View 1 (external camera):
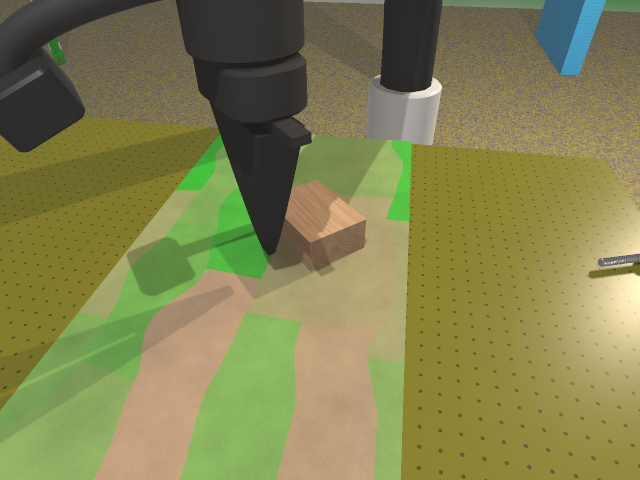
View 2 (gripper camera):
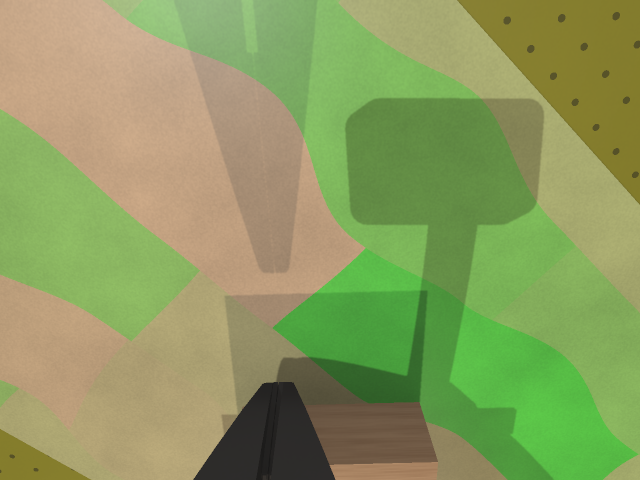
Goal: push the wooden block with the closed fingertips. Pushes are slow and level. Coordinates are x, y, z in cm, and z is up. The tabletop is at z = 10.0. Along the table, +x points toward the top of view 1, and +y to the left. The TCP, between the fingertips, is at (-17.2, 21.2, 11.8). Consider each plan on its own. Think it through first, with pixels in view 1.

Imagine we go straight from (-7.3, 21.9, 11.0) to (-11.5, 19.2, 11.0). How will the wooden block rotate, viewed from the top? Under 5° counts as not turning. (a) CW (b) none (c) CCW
Center of mass: (314, 222)
Path: (271, 185) to (300, 212)
The line of the push goes through the center of mass.
That leaves almost no lever to turn it.
Answer: b

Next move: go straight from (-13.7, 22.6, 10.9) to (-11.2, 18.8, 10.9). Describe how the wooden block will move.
Center of mass: (314, 222)
Path: (255, 230) to (306, 211)
Looking along the push, its line passes 2.1 cm left of the center of mass.
Pushing on the left turns it clockwise.
Answer: It slides, and turns clockwise by about 35° (seen from above).

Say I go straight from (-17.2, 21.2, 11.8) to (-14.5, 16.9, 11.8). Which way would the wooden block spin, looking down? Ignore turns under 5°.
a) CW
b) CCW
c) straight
Center of mass: (314, 222)
Path: (268, 251) to (330, 226)
Looking along the push, its line passes 1.6 cm right of the center of mass.
Pushing on the right turns it counterclockwise.
Answer: b

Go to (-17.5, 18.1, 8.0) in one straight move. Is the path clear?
Path of the gripper's tip: (268, 251) to (315, 293)
Height above the table: 1.8 cm to -2.0 cm
After 2.4 cm, a finger hits the table at (293, 271).
Answer: No

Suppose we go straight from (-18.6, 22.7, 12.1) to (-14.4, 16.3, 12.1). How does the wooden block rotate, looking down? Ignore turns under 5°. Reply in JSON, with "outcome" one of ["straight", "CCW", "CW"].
Center of mass: (314, 222)
Path: (242, 262) to (339, 222)
Looking along the push, its line passes 1.9 cm right of the center of mass.
Pushing on the right turns it counterclockwise.
Answer: {"outcome": "CCW"}
